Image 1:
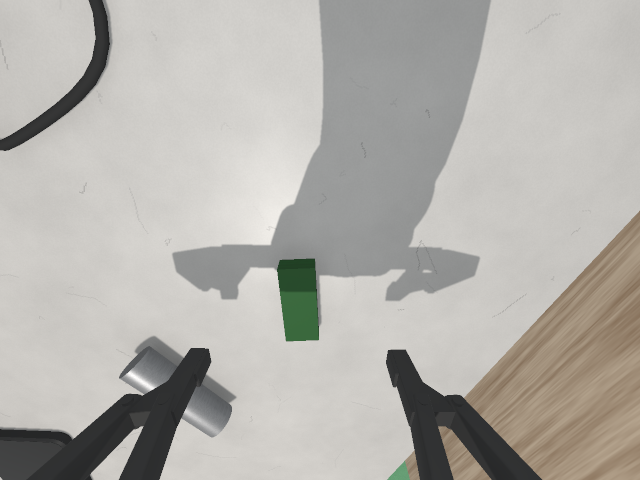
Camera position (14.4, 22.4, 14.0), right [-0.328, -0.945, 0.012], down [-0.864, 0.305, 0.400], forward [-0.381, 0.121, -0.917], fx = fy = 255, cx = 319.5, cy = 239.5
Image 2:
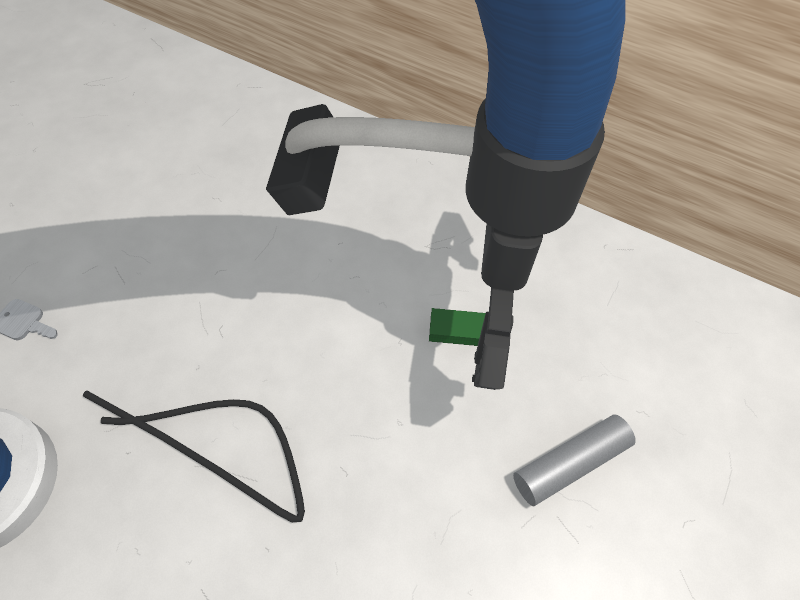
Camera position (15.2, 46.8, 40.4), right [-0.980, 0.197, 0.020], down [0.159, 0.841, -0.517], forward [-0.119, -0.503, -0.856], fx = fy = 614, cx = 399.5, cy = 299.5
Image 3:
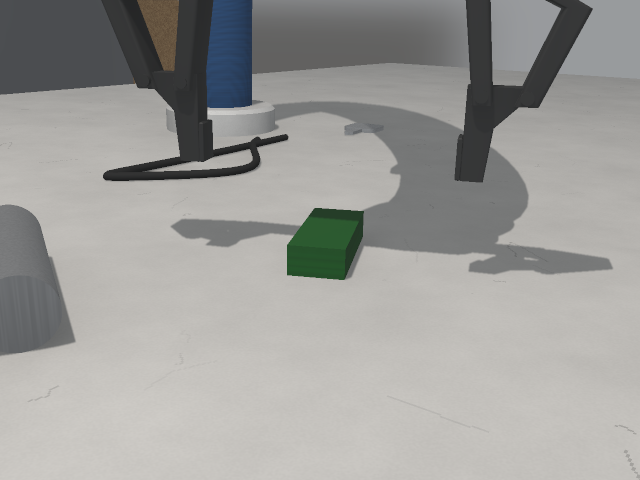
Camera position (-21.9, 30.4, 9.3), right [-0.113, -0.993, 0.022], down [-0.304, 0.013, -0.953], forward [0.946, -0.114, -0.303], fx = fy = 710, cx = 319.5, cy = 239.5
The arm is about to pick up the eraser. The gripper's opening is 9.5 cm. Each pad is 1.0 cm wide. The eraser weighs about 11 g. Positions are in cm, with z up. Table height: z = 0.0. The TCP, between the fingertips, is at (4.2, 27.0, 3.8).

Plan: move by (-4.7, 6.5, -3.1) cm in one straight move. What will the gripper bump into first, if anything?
The steel rod

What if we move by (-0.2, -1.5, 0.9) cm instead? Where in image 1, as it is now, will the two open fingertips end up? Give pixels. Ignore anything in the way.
(232, 364) and (420, 364)

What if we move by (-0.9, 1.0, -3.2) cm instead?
(222, 329) and (363, 330)

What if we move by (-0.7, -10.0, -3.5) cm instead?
(380, 276) and (529, 278)

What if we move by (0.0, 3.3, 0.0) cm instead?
(157, 369) and (329, 370)
